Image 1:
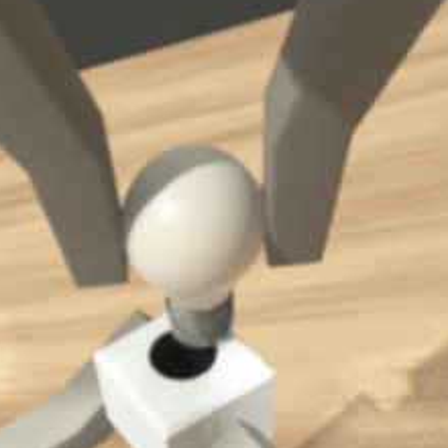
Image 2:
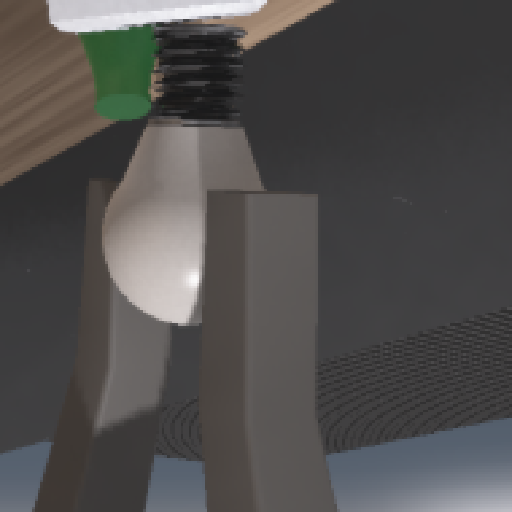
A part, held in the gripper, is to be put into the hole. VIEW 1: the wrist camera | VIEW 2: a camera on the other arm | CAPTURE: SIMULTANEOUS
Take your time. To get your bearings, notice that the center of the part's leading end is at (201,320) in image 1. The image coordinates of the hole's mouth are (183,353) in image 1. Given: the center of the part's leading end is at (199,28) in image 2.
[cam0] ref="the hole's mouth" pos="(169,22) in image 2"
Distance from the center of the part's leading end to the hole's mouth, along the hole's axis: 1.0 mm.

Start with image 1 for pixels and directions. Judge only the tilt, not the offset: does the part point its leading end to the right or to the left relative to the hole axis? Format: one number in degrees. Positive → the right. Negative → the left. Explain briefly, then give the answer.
Leading end at (201,320)
30 mm back along its center line: (191,202)
If it were straight, that would be at (191,180)
The difference has a component of 2.0 px to the left
At about 6.8 px/mm, that's 2.0 / 6.8 = 0.3 mm
Its rear end leans asin(0.3 / 30) = 1° that way, so its leading end points to the right
Answer: 1

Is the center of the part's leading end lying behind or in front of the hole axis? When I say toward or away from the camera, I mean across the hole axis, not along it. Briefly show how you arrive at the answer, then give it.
Image 1: leading end at (201,320), hole at (183,353)
Image 2: leading end at (199,28), hole at (169,22)
Let g be the gap along the axis, d the offset away from image 1's camera, and s the offset to the right in image 1
s ≈ 3.8 mm
In image 1 it looks 5.4 mm out along the axis: 0.66 g + 0.76 d - 0.01 s = 5.4
In image 2 it looks 1.1 mm out along the axis: 1.0 g + 0.01 d + 0.02 s = 1.1
Solving: g = 1.0 mm, d = 6.3 mm
Answer: Behind

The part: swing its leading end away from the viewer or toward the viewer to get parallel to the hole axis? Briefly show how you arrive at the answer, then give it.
Leading end at (201,320)
30 mm back along its center line: (191,202)
If it were straight, that would be at (191,180)
The difference has a component of 20.6 px toward the viewer
At about 4.56 px/mm, that's 20.6 / 4.56 = 4.5 mm
Its rear end leans asin(4.5 / 30) = 9° that way, so its leading end points away from the viewer
Answer: Toward
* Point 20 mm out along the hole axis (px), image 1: (174,268)
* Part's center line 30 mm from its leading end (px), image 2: (188,271)
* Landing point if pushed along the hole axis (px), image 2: (198,20)
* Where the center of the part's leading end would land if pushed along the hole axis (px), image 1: (202,324)
